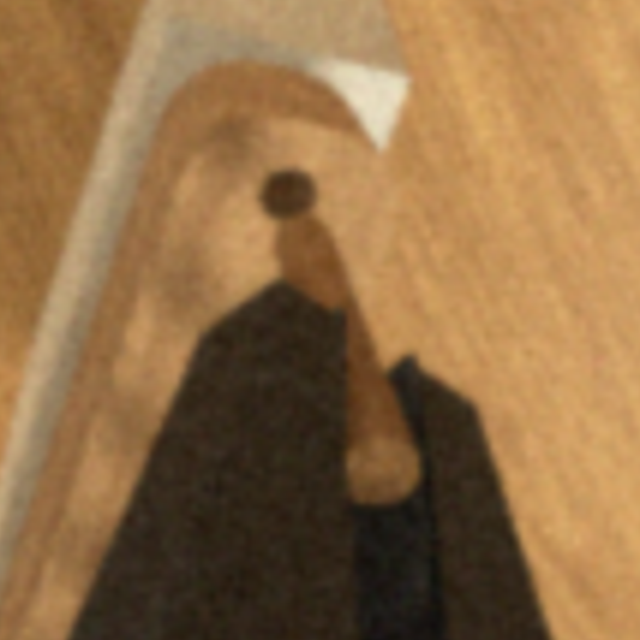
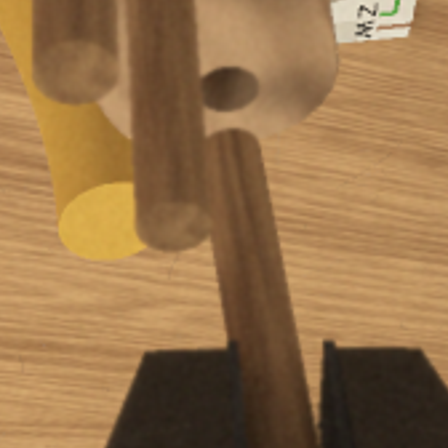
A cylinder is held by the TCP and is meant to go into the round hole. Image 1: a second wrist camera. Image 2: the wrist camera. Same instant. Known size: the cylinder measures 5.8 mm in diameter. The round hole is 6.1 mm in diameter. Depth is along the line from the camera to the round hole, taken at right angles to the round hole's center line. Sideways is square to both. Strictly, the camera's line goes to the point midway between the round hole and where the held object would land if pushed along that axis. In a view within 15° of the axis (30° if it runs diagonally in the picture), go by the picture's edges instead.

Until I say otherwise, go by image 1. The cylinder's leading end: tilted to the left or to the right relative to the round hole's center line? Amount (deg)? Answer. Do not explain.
right, 3 degrees
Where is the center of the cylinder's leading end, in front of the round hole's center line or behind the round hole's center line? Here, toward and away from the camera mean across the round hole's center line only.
behind
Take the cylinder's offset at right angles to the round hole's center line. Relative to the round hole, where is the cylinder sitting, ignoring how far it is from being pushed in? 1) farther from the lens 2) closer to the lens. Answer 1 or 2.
1
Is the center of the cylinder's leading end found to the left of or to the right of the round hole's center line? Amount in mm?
left, 0.6 mm
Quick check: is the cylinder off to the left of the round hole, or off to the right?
It's off to the left.
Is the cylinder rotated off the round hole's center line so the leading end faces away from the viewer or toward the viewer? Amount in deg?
away, 3 degrees
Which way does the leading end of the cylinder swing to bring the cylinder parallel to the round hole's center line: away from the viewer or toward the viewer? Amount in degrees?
toward, 3 degrees
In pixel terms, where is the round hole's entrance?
[288, 196]
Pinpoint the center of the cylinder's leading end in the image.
[302, 242]
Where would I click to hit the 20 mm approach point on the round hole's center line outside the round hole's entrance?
[328, 282]
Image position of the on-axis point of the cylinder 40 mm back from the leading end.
[372, 451]
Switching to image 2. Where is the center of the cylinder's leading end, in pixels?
[228, 150]
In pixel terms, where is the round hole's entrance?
[227, 89]
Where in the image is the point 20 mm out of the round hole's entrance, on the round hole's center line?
[242, 252]
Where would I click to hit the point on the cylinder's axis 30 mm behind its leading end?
[277, 421]
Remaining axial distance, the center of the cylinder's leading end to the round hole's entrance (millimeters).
8.8 mm
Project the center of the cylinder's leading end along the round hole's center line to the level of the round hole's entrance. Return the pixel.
[222, 82]
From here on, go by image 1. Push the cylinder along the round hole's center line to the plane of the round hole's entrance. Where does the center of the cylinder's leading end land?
[286, 206]
